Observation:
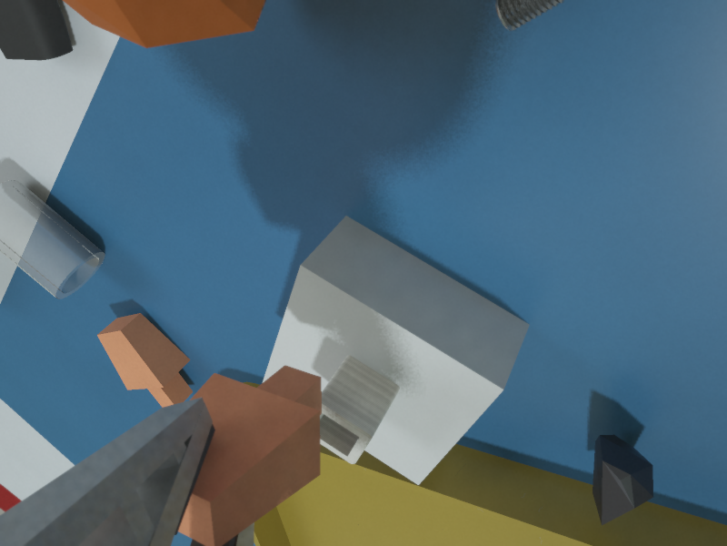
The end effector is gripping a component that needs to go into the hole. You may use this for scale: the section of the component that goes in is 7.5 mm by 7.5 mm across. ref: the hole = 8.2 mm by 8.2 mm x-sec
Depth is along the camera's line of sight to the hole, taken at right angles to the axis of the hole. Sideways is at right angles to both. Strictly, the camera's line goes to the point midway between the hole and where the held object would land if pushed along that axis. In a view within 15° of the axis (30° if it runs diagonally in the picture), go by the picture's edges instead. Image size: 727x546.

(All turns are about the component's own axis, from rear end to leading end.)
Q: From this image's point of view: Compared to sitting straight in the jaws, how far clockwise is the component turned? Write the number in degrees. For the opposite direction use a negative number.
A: +16
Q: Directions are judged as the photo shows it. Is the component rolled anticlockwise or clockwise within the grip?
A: Clockwise
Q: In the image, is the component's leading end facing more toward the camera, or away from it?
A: Away
